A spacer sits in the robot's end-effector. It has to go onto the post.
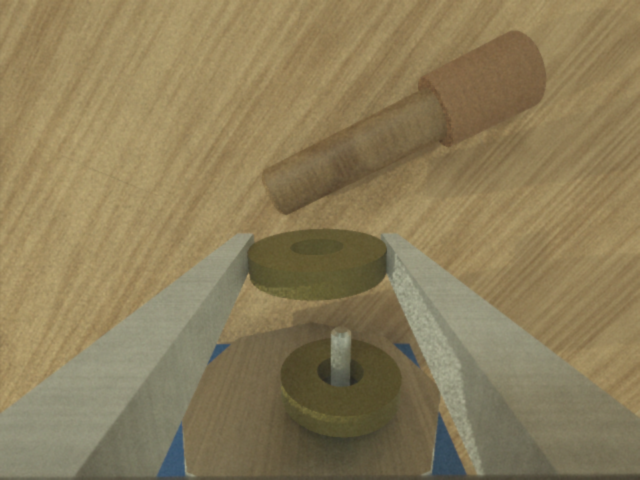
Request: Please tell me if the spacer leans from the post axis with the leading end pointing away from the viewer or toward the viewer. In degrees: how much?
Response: 0°

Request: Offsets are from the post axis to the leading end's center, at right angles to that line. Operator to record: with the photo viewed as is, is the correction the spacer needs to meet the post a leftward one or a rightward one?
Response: Rightward

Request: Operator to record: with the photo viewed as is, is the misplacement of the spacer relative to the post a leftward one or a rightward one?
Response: Leftward

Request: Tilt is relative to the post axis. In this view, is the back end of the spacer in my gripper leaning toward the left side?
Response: Yes

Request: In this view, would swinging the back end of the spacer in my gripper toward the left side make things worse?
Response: Yes

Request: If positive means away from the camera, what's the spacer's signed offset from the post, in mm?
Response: -3 mm

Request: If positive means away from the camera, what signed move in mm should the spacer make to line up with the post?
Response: +3 mm

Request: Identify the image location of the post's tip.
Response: (341, 329)

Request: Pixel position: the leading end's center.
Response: (317, 270)

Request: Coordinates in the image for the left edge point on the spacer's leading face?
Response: (251, 272)

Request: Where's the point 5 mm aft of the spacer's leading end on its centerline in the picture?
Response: (317, 257)

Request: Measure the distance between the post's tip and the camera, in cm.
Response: 13.6 cm

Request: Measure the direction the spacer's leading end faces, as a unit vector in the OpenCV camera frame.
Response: [0.03, 0.96, 0.29]

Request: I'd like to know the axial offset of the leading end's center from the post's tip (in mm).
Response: 24

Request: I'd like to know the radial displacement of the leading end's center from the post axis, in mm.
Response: 9
